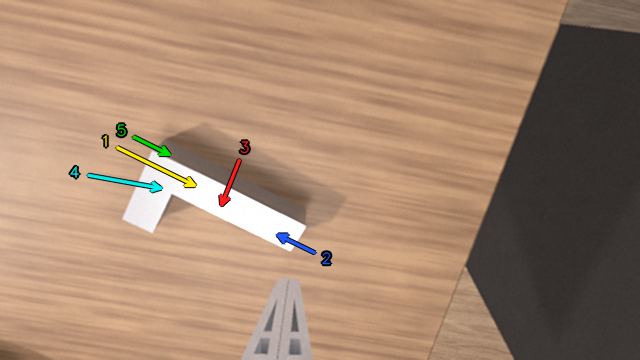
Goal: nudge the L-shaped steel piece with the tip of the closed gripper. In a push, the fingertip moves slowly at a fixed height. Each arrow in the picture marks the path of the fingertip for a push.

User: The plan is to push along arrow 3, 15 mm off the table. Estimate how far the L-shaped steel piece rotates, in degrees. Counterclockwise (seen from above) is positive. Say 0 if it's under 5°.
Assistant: -18
